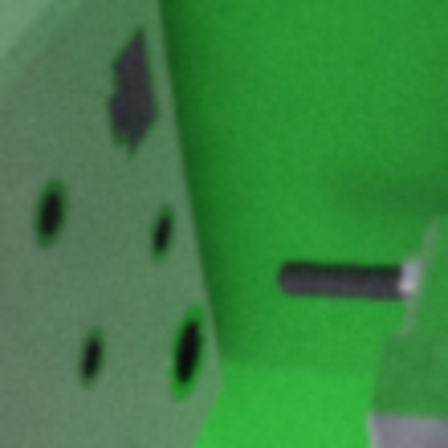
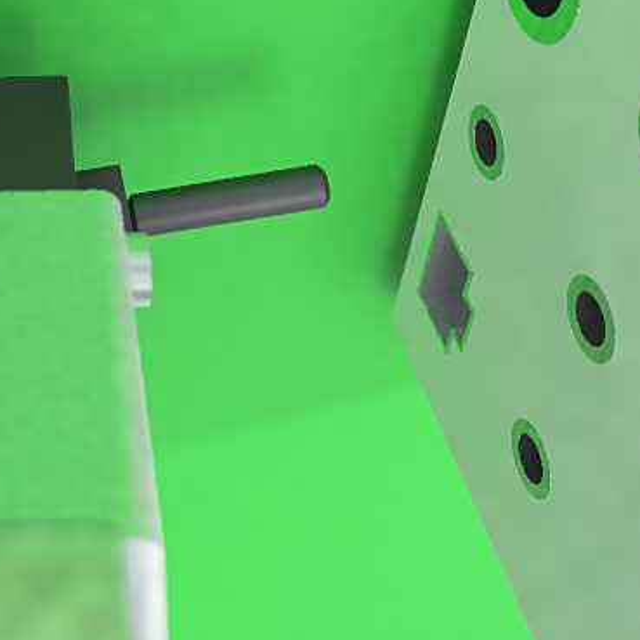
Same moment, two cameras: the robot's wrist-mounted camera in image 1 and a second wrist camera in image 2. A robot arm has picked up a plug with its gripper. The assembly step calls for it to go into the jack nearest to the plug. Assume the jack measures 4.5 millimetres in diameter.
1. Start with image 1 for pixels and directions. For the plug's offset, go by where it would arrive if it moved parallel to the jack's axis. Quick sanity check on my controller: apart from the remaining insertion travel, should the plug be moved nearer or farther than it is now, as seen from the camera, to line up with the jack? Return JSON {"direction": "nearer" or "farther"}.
{"direction": "farther"}
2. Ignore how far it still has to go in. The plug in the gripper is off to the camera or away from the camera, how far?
To the camera, 2.0 mm.
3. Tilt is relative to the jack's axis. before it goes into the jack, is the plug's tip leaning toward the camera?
no
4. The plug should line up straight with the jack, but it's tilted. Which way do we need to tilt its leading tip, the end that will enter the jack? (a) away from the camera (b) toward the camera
b
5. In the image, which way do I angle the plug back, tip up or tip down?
Tip up
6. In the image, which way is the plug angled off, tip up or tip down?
Tip down
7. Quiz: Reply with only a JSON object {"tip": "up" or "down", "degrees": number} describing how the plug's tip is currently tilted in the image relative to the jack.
{"tip": "down", "degrees": 7}
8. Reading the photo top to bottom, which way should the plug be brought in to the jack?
Toward the top
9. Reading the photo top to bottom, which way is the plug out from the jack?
Toward the bottom
